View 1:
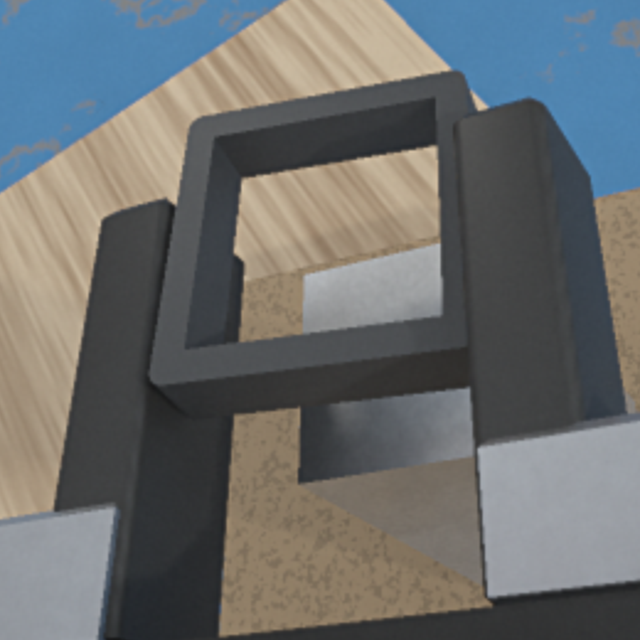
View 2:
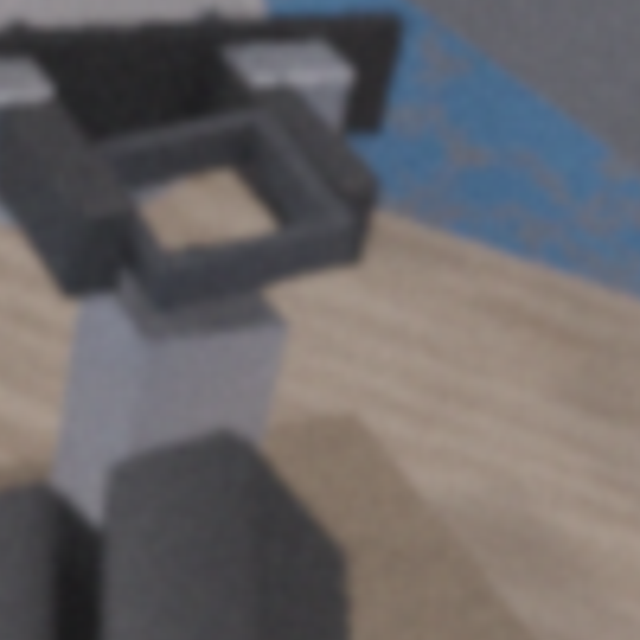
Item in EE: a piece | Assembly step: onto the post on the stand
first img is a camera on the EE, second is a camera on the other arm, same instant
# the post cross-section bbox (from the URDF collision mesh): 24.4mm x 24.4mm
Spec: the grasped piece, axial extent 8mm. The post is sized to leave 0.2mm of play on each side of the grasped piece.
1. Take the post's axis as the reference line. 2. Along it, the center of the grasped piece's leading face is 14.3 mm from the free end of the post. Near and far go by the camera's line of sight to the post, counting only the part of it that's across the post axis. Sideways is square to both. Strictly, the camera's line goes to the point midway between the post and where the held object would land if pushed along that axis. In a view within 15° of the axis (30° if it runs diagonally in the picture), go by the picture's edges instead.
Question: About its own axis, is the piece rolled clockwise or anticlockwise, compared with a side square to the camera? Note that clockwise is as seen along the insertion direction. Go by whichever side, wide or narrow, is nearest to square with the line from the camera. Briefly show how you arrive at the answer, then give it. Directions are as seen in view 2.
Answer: Across its leading end, its midline runs from [114, 252] to [305, 206]
Square to the camera, that would run from [107, 221] to [316, 235]
So it's rolled about 27° anticlockwise
=> anticlockwise

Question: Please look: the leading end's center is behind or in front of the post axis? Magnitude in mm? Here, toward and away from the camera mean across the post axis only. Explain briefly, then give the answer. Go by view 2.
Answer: View 2: leading end at [211, 228], post at [185, 289]
View 1: leading end at [342, 258], post at [398, 353]
Let g be the gap along the axis, d the offset away from view 2's camera, and s the offset to the right in view 2
s ≈ 2.2 mm
In view 2 it looks 9.7 mm out along the axis: 0.84 g + 0.54 d = 9.7
In view 1 it looks -3.7 mm across the axis (down is positive): 0.97 d + 0.25 s = -3.7
Solving: g = 14.4 mm, d = -4.4 mm
=> in front, 4.4 mm

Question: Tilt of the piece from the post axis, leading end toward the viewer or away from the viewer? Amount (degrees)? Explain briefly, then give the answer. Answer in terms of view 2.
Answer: If it were straight, the piece would be seen about 60° from end-on
It's seen about 52° from end-on
Its back end leans 60 - 52 = 8° toward the viewer, so its leading end points away from the viewer
=> away, 8°

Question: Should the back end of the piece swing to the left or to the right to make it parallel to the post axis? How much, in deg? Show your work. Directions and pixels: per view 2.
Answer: Leading end at [211, 228]
10 mm back along its center line: [215, 175]
If it were straight, that would be at [222, 170]
The difference has a component of 6.5 px to the left
At about 6.83 px/mm, that's 6.5 / 6.83 = 1.0 mm
Its back end leans asin(1.0 / 10) = 6° that way, so its leading end points to the right
=> right, 6°
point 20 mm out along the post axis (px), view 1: [312, 281]
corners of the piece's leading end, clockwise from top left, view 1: [219, 160], [482, 114], [500, 385], [183, 422]
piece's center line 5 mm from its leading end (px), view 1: [326, 233]
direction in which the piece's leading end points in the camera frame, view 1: [0.29, 0.65, 0.70]
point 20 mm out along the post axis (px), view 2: [206, 178]
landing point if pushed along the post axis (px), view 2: [196, 307]
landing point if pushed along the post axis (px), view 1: [399, 311]
